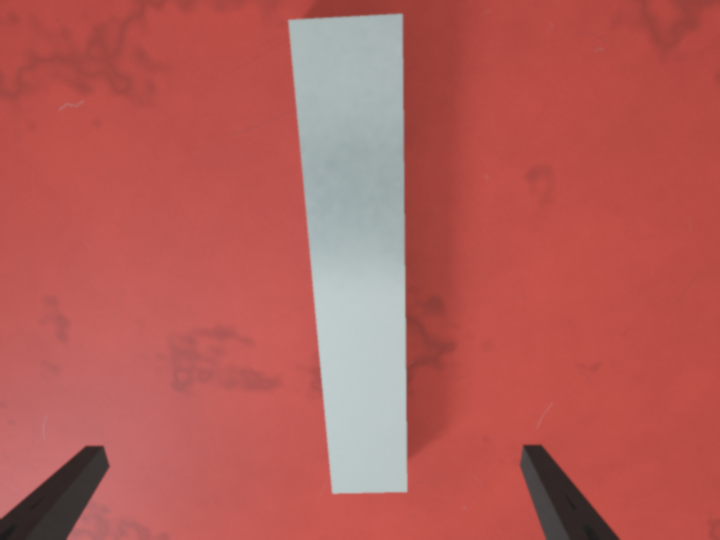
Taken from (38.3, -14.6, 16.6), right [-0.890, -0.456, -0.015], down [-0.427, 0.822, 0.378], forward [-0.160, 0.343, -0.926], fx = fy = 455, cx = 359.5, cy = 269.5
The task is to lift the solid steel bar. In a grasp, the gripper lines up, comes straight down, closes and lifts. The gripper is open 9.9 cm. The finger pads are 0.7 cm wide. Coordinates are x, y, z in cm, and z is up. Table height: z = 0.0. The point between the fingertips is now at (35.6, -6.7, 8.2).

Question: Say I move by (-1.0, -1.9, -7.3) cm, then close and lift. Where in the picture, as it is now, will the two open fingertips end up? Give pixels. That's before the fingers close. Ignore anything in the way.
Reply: (247, 284) and (511, 281)

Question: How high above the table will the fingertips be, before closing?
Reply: 0.9 cm

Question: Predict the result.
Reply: It's held firmly, and lifts cleanly.
